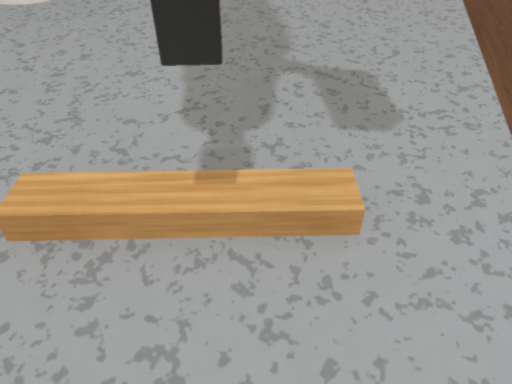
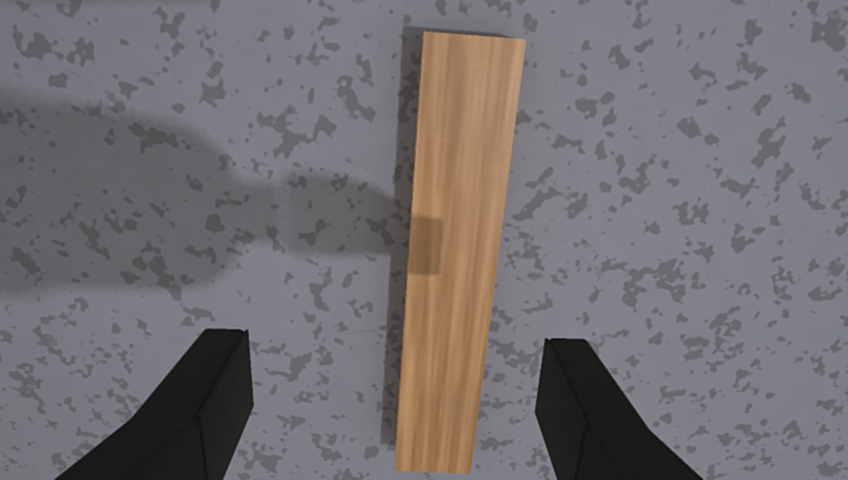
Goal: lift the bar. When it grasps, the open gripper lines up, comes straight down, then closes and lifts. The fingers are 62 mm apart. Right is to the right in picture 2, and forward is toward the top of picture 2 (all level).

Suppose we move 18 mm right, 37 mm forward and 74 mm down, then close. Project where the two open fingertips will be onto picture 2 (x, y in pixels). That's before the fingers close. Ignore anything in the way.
(358, 135) and (552, 144)

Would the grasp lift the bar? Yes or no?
Yes

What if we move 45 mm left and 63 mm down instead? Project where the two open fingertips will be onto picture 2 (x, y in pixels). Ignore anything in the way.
(160, 258) and (355, 264)

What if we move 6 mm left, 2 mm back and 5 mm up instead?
(216, 390) and (515, 397)

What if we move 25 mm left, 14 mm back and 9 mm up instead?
(128, 453) and (427, 458)

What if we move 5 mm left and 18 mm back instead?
(239, 438) and (513, 443)
